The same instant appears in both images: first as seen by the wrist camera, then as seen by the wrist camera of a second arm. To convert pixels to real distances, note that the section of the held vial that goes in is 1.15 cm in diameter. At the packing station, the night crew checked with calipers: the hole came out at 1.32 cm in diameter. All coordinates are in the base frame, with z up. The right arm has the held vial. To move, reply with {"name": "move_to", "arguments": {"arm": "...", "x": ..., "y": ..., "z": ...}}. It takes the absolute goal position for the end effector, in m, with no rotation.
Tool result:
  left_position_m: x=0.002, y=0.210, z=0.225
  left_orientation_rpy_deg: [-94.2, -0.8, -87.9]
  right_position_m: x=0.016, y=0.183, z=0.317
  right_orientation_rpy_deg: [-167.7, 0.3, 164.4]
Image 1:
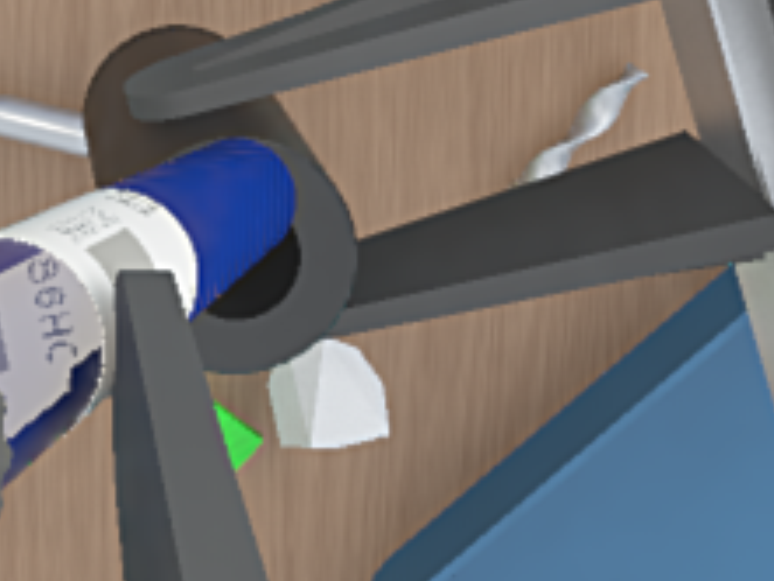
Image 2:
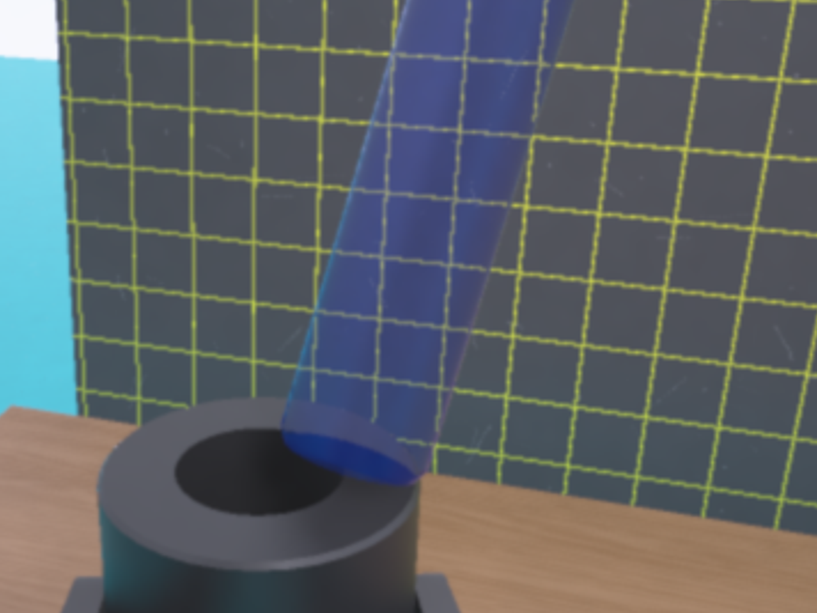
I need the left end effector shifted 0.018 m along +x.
{"name": "move_to", "arguments": {"arm": "left", "x": 0.020, "y": 0.210, "z": 0.225}}
